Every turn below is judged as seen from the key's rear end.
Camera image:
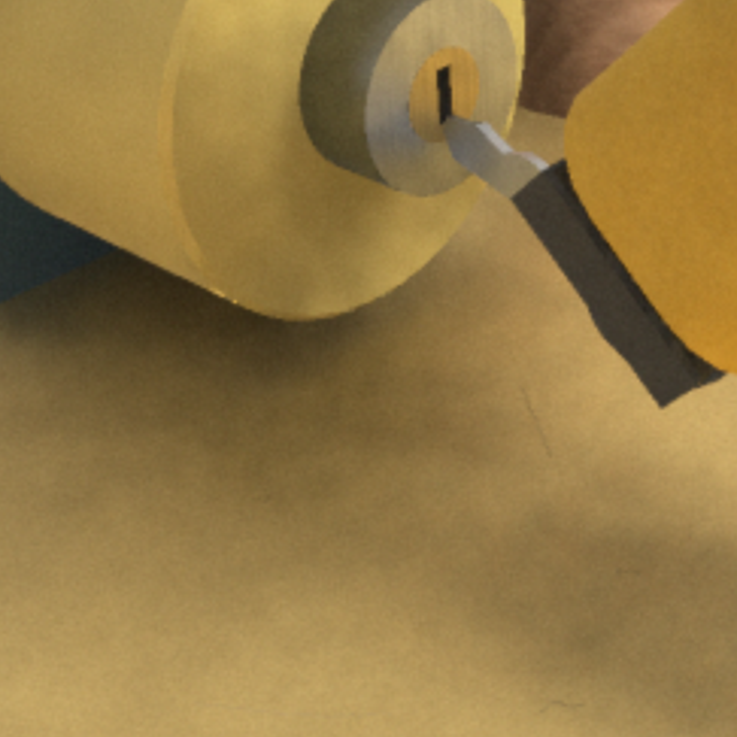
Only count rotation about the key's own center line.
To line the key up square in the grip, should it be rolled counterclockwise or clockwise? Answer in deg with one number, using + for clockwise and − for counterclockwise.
-8

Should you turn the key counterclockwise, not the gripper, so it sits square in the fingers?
yes
